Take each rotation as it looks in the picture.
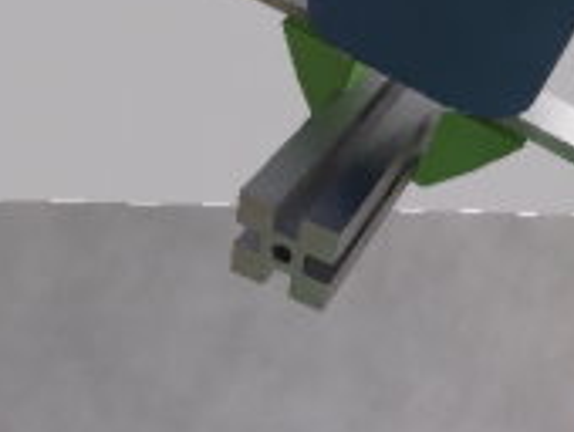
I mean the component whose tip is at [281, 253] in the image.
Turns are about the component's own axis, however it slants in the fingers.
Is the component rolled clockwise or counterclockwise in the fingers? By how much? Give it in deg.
counterclockwise, 8°
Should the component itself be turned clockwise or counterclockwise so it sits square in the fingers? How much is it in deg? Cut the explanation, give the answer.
clockwise, 8°
